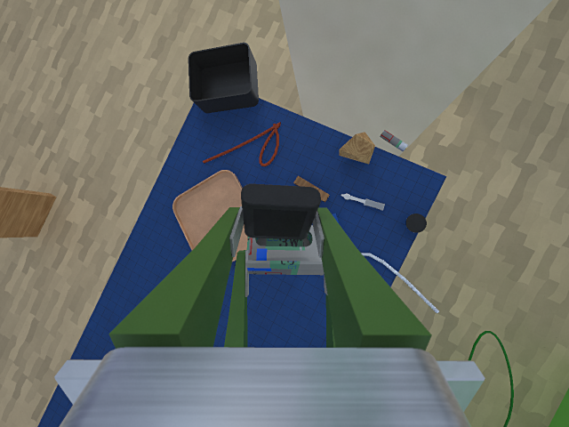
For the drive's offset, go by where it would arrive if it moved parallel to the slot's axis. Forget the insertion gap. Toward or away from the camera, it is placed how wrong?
Too much toward the camera

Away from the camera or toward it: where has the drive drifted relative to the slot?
Toward it

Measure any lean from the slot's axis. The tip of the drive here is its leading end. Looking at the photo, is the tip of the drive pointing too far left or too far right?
It's pointing too far left.

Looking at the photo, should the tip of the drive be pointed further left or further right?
It should be pointed further right.

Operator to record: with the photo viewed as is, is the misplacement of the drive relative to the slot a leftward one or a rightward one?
Leftward
